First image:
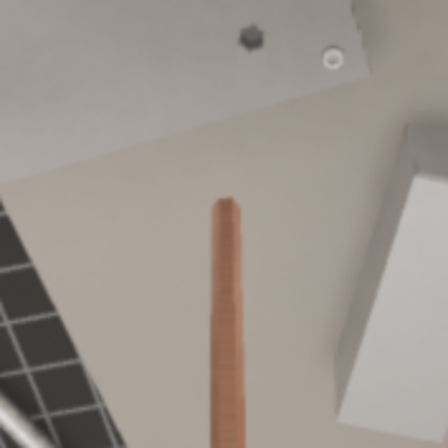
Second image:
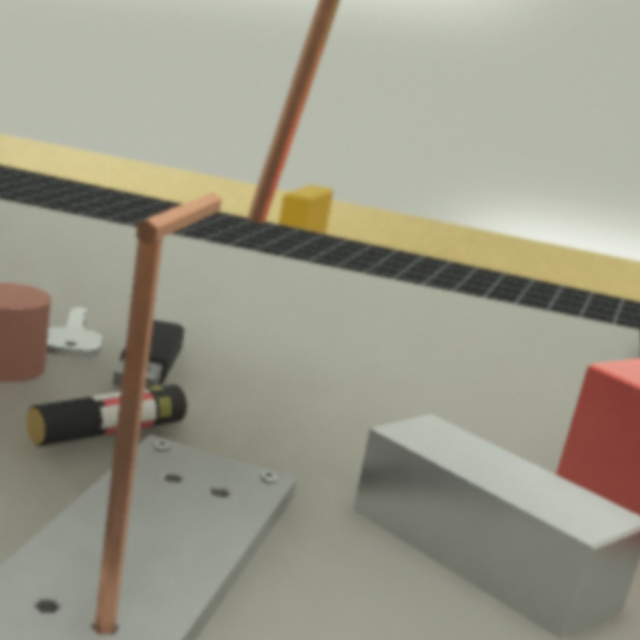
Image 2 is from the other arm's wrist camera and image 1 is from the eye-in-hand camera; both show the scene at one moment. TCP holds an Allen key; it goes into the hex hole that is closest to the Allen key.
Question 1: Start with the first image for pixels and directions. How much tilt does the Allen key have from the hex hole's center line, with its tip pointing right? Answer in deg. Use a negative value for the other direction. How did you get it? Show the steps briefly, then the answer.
Tip at (225, 206)
30 mm back along its center line: (227, 370)
If it were straight, that would be at (211, 337)
The difference has a component of 19.6 px right
At about 8.88 px/mm, that's 19.6 / 8.88 = 2.2 mm
Its back end leans asin(2.2 / 30) = 4° that way, so its tip points left
So: -4
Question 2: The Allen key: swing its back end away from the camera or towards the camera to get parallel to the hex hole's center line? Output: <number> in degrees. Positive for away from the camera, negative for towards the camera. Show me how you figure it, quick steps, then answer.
If it were straight, the Allen key would be seen about 29° from end-on
It's seen about 38° from end-on
Its back end leans 38 - 29 = 9° away from the camera, so its tip points towards the camera
So: -9
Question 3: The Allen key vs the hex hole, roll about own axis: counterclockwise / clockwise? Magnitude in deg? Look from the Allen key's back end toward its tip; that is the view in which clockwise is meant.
Unclear from this view: somewhere between 42 degrees clockwise and 13 degrees clockwise. I'd look again from closer, or from another side.
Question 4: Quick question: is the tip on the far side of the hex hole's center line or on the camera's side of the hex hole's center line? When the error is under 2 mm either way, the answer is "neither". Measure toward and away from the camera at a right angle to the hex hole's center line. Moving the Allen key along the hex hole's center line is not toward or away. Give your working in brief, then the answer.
The first image: tip at (225, 206), hex hole at (251, 38)
The second image: tip at (255, 220), hex hole at (219, 491)
Let g be the gap along the axis, d the offset away from the first image's camera, and s the offset to the right in the first image
s ≈ -1.2 mm
In the first image it looks 22.1 mm out along the axis: 0.36 g + 0.93 d + 0.01 s = 22.1
In the second image it looks 55.8 mm out along the axis: 0.89 g - 0.29 d + 0.35 s = 55.8
Solving: g = 63.0 mm, d = -0.6 mm
So: neither
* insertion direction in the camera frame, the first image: [0.05, -0.52, 0.85]
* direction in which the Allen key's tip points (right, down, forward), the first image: [-0.01, -0.65, 0.76]
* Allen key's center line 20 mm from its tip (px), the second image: (287, 125)
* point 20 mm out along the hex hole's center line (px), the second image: (232, 411)
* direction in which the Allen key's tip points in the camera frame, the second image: [-0.25, 0.87, 0.42]
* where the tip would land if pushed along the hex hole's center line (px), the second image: (213, 491)
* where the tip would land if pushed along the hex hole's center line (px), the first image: (245, 33)
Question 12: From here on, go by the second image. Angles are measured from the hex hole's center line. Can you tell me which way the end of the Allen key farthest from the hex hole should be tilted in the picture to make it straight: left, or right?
Left
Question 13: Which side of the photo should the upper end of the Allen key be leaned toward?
The left.
